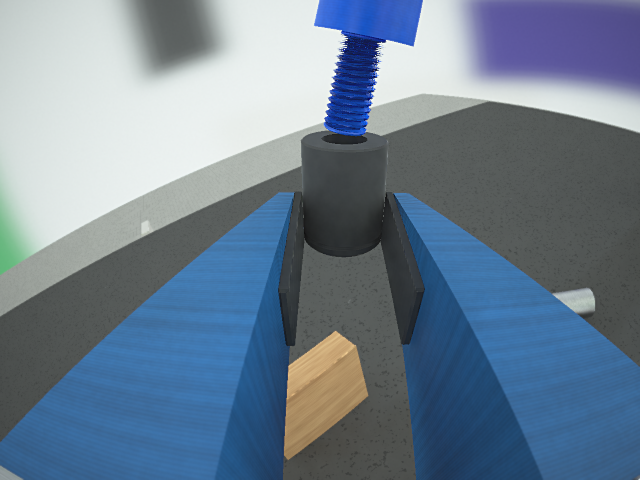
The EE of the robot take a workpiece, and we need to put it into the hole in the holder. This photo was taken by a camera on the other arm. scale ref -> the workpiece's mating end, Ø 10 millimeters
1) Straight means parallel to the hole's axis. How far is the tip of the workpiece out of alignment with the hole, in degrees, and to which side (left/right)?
10 degrees, left

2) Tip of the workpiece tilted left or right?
Left

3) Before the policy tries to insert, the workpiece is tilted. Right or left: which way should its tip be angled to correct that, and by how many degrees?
Right, 10 degrees

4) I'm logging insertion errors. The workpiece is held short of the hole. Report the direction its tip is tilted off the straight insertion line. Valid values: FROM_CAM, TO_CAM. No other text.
FROM_CAM

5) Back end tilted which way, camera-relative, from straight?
Toward the camera.

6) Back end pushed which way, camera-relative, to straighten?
Away from the camera.
